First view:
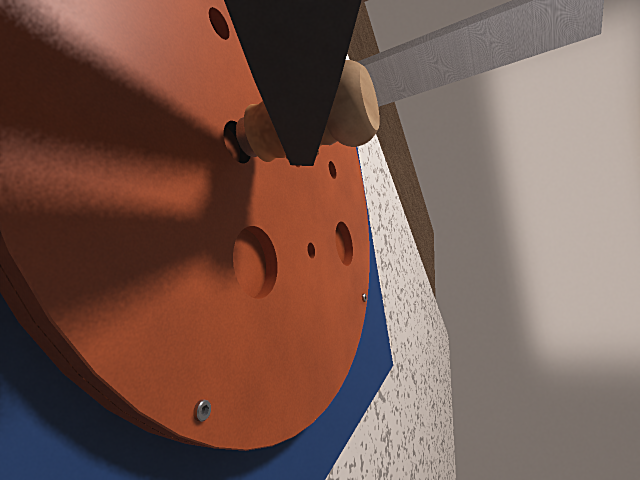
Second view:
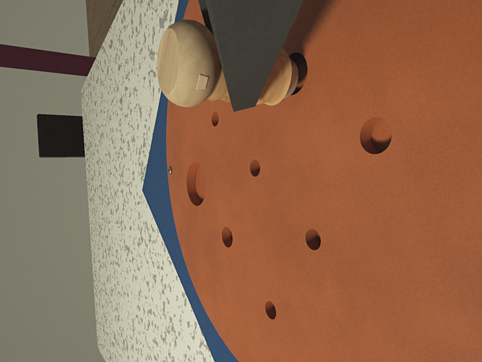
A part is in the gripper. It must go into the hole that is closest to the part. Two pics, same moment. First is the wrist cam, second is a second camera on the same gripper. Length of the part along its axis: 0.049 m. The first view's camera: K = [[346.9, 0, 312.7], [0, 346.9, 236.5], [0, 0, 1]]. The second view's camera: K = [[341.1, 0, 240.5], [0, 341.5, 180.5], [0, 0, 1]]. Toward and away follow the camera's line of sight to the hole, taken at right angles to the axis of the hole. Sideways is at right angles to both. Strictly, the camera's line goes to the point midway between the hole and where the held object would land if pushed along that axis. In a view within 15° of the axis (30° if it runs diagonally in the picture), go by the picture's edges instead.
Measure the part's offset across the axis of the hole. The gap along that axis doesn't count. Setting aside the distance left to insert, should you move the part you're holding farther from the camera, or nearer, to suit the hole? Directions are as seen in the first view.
Nearer
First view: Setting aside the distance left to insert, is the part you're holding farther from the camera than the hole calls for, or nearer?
Farther
